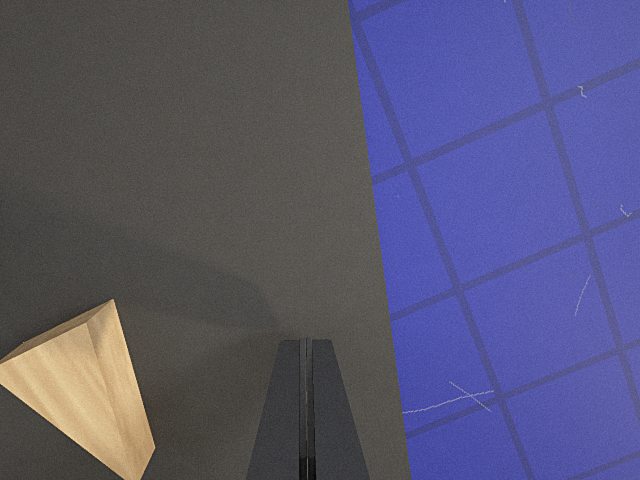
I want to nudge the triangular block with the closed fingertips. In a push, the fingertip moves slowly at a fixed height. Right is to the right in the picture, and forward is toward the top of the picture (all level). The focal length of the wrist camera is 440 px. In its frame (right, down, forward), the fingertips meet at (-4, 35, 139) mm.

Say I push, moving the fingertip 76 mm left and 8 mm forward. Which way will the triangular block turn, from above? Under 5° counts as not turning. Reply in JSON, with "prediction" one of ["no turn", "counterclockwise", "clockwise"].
{"prediction": "counterclockwise"}

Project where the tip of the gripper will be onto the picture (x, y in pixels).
(58, 332)

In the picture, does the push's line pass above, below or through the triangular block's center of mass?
Above it
